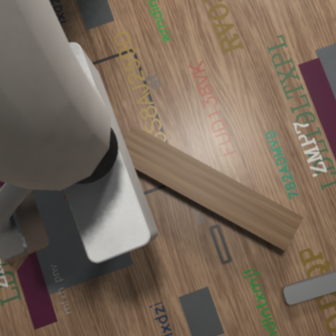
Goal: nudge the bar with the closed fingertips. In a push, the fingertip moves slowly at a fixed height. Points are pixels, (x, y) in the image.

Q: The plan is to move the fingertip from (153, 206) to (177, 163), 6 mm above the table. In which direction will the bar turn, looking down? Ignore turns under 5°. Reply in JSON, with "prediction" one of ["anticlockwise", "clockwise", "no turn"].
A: {"prediction": "clockwise"}
